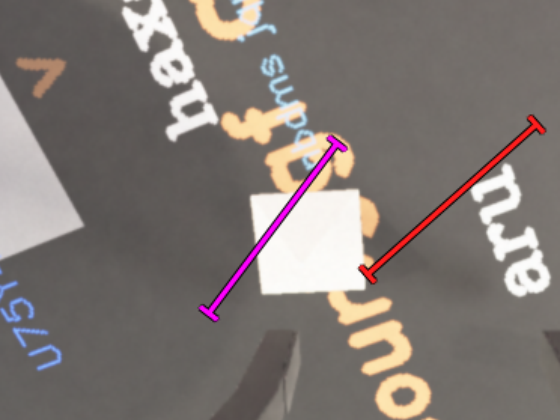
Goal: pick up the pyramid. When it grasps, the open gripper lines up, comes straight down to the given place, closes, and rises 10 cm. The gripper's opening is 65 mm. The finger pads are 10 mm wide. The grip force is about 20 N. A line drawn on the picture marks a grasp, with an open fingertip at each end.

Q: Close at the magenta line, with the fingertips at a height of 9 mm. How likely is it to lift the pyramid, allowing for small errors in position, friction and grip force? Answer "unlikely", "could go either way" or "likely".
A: unlikely
